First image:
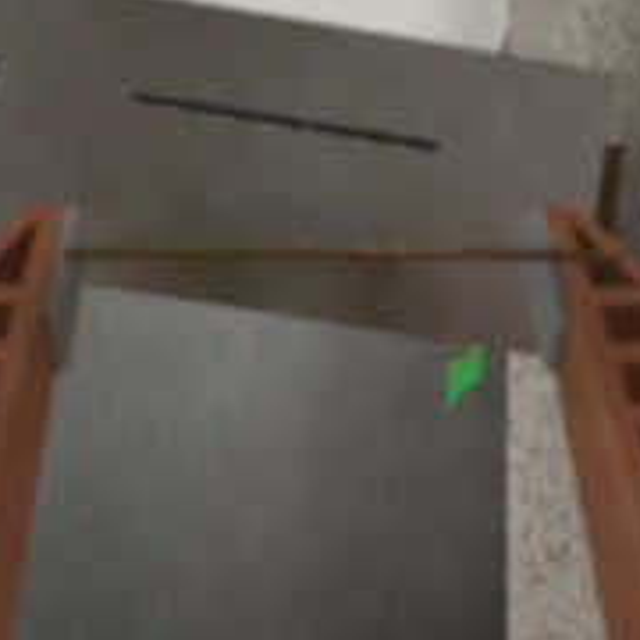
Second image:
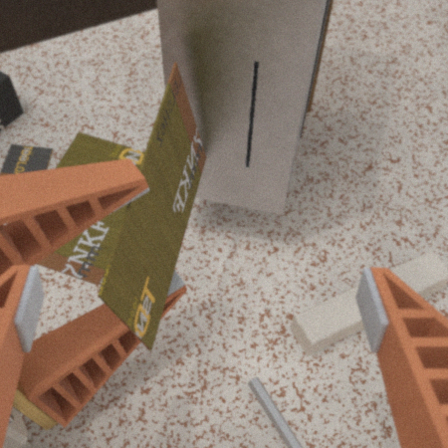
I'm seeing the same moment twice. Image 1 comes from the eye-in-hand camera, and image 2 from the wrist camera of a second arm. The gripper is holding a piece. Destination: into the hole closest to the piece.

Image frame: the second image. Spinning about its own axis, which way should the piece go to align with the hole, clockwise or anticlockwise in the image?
It should go clockwise.
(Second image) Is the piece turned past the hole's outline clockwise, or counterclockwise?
counterclockwise
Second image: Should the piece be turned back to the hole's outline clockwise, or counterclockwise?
clockwise
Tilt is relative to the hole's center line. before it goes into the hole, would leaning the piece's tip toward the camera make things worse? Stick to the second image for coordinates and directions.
yes
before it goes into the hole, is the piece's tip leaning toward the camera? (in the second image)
yes
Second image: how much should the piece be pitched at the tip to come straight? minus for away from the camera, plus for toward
-7°
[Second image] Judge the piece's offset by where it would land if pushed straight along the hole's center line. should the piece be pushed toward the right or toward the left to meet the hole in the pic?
toward the right
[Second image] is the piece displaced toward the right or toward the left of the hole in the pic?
toward the left
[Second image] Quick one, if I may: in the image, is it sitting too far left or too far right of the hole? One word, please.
left
